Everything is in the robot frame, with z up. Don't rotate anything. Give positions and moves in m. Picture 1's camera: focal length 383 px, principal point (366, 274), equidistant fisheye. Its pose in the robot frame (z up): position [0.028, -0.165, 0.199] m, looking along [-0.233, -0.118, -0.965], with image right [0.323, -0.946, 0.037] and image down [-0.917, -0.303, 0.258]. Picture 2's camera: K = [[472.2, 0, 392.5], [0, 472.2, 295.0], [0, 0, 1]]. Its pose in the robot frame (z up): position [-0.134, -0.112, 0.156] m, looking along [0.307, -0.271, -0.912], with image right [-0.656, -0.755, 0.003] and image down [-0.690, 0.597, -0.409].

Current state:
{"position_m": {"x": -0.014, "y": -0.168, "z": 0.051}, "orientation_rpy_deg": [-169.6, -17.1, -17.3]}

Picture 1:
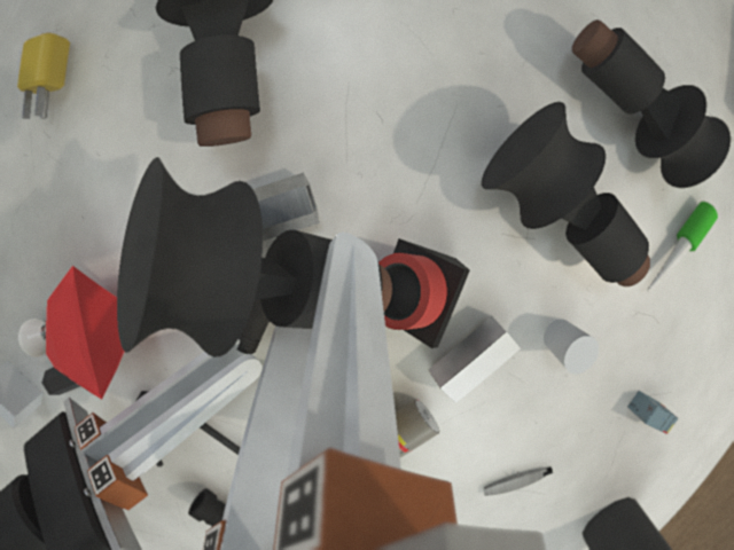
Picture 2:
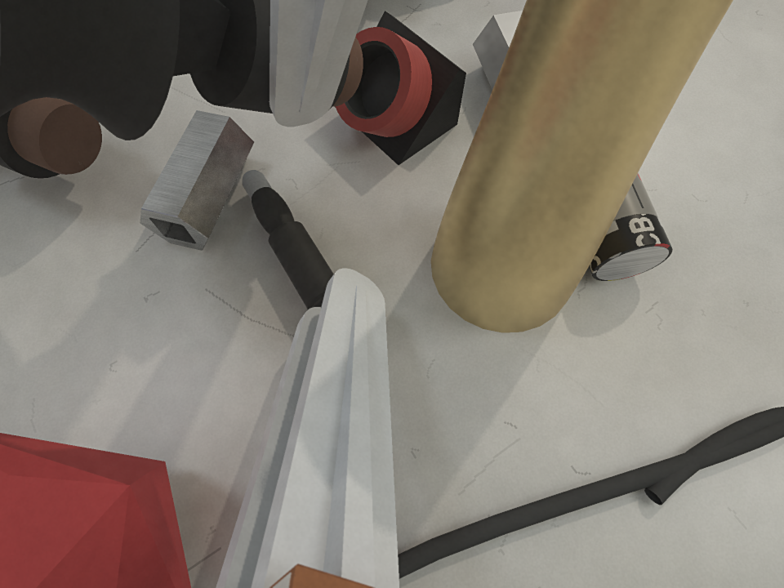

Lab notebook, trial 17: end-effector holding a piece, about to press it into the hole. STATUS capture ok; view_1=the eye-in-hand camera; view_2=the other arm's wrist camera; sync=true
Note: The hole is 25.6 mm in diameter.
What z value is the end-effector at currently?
0.051

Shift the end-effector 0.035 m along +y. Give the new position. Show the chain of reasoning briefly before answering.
Now at {"x": -0.014, "y": -0.168, "z": 0.051}
Move by {"x": 0.000, "y": 0.035, "z": 0.000}
x: -0.014 + 0.000 = -0.014
y: -0.168 + 0.035 = -0.133
z: 0.051 + 0.000 = 0.051
Final answer: {"x": -0.014, "y": -0.133, "z": 0.051}

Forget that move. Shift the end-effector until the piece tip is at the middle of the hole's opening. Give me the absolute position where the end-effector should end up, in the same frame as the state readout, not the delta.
{"x": -0.014, "y": -0.182, "z": 0.038}
